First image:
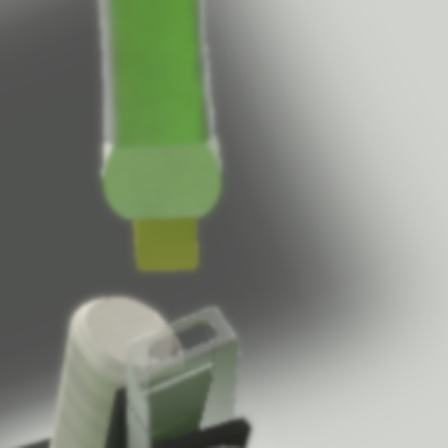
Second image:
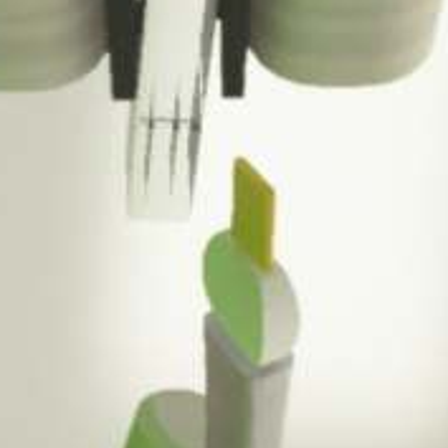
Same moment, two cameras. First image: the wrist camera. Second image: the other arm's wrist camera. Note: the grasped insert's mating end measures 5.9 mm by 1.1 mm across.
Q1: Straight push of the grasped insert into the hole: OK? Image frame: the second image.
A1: No. Tilt the grasped insert's back end 6° to the left, pivoting on its leading end. Roll it 27° anticlockwise, as seen from its back end. Shift the grasped insert 7 mm to the left and 4 mm toward the viewer. Then guide it straight in.
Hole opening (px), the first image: (182, 340)
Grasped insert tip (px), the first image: (167, 266)
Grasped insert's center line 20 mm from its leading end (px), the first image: (158, 108)
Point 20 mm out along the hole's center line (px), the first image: (186, 199)
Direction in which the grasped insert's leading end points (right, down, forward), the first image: [0.09, 0.73, 0.68]
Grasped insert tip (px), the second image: (254, 175)
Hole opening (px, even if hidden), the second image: (157, 184)
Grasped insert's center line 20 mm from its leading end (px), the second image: (247, 355)
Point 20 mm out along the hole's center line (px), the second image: (137, 366)
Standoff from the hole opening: 1 mm
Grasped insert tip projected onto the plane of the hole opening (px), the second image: (255, 168)
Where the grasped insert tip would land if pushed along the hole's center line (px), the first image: (167, 271)
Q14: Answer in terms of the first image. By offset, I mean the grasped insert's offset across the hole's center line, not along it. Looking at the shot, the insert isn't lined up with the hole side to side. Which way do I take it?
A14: Right
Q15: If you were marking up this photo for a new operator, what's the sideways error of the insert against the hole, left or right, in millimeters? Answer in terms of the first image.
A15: Left, 2 mm
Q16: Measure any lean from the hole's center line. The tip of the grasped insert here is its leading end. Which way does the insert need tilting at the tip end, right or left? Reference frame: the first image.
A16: Left
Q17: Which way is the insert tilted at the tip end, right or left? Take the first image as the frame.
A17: Right
